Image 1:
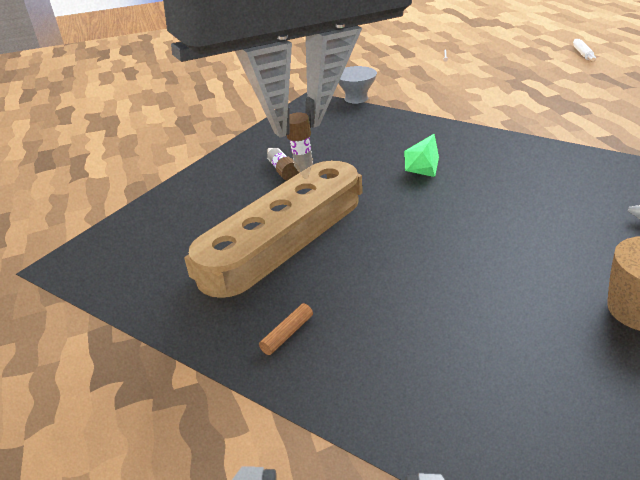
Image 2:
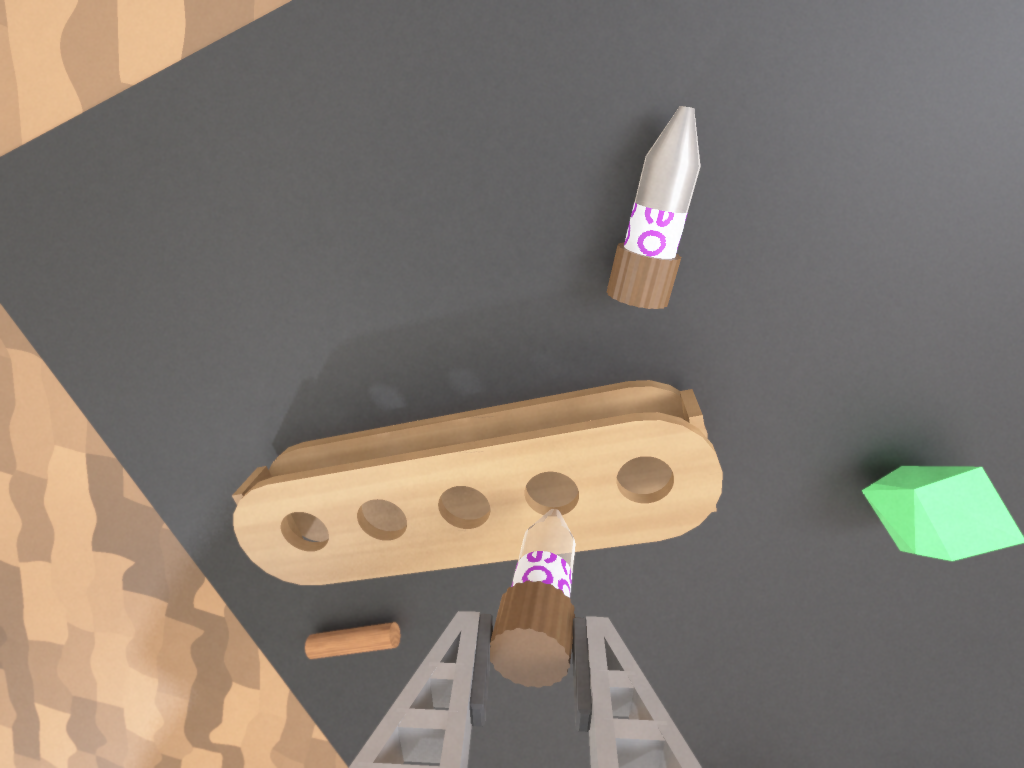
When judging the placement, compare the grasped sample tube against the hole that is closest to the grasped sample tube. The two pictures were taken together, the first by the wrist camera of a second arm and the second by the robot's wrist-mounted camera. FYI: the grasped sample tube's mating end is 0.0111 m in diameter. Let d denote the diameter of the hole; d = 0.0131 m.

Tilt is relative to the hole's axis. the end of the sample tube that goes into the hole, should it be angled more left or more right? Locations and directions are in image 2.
left

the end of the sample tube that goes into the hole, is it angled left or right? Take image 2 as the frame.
right

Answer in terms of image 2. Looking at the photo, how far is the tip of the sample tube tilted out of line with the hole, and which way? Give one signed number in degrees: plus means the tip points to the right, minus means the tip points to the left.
4°

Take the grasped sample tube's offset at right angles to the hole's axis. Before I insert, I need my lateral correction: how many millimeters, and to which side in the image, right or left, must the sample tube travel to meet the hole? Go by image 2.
1 mm, left

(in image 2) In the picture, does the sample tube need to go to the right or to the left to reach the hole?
It needs to go to the left.
